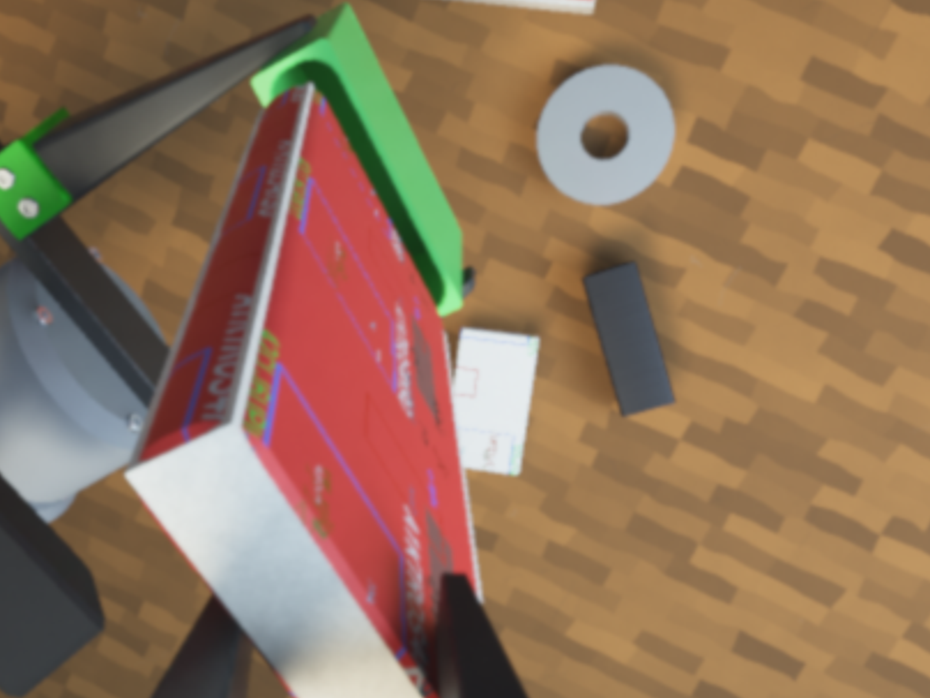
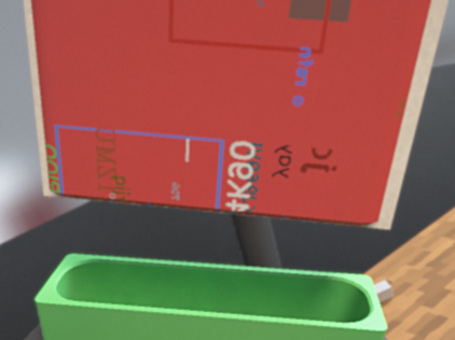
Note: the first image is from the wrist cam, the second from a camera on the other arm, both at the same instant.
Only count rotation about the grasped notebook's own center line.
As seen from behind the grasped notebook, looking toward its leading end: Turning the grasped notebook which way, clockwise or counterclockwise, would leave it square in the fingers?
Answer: clockwise
